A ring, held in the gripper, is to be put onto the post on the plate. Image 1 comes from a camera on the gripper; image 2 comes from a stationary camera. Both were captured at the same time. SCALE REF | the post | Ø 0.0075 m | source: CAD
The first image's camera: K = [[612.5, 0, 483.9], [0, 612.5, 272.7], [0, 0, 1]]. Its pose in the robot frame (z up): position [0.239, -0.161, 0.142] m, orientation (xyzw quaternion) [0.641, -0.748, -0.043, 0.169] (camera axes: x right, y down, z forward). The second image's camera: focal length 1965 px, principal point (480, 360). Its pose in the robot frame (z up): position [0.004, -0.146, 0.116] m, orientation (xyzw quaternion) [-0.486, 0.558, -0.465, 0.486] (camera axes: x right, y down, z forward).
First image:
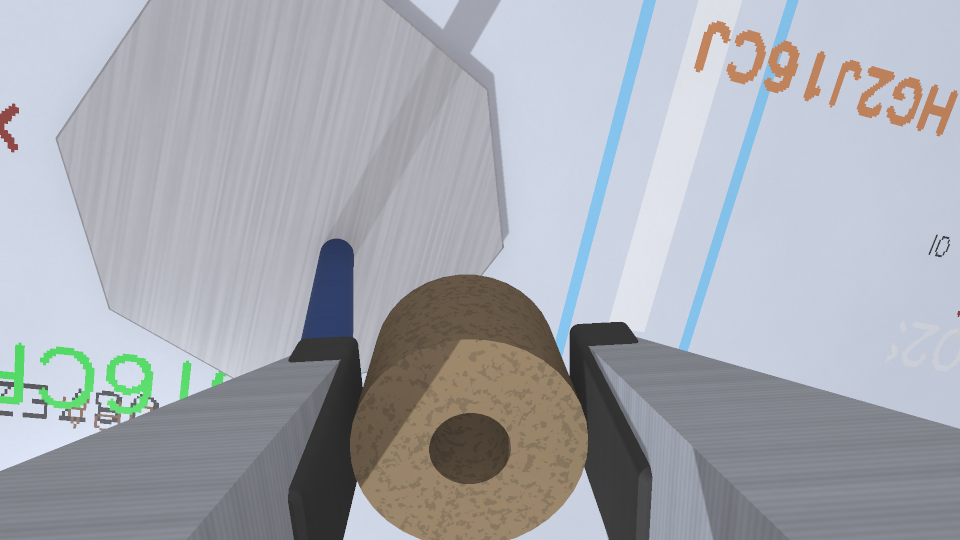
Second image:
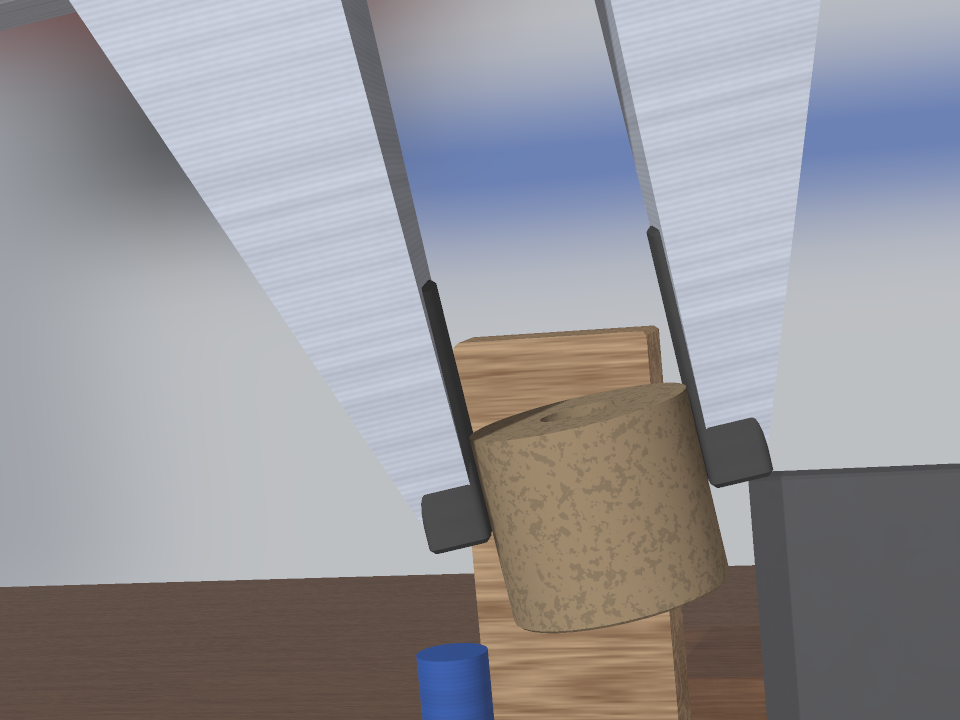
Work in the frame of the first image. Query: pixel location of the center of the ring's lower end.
(465, 359)
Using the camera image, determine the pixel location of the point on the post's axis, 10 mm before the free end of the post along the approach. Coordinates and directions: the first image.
(319, 415)
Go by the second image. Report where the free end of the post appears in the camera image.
(452, 652)
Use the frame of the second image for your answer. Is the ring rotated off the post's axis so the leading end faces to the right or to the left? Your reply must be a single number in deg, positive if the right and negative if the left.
9
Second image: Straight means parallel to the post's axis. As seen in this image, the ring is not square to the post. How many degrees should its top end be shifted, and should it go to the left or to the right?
9 degrees, to the right
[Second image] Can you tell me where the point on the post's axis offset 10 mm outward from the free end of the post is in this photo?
(443, 557)
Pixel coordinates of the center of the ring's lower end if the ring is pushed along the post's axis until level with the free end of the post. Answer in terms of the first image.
(460, 347)
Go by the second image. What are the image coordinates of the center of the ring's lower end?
(622, 597)
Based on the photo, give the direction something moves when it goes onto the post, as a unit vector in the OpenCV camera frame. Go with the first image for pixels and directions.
[-0.20, -0.28, 0.94]
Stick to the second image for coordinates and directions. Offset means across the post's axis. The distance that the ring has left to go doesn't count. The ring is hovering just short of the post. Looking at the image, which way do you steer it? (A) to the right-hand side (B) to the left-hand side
B
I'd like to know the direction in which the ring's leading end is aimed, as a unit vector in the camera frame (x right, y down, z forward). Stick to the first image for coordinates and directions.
[-0.05, -0.30, 0.95]
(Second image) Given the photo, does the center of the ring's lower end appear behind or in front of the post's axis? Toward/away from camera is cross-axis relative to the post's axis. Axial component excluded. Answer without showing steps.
behind
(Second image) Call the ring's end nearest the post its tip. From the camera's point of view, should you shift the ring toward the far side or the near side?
The near side
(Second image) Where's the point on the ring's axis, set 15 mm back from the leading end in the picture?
(588, 459)
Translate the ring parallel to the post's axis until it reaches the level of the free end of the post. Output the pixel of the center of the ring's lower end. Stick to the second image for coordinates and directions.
(625, 633)
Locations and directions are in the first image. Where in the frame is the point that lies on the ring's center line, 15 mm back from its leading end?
(468, 421)
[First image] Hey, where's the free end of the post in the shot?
(323, 377)
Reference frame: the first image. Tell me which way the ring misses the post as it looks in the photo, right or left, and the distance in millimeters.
Right, 18 millimeters
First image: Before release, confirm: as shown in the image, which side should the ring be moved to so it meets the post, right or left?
Left
